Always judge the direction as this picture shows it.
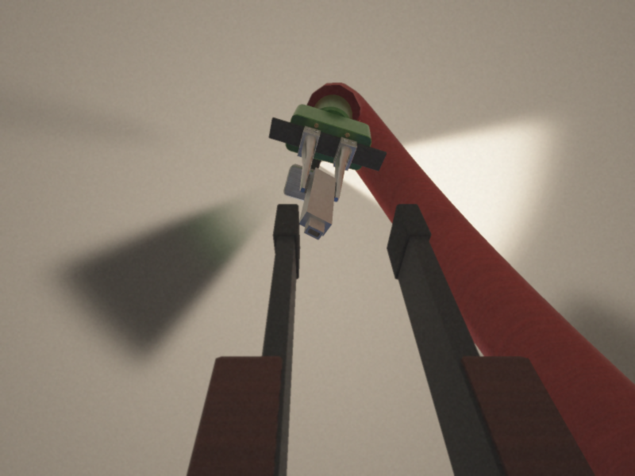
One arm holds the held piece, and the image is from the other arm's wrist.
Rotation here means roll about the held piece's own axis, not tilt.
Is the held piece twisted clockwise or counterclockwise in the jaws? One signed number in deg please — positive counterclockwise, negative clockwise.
-13
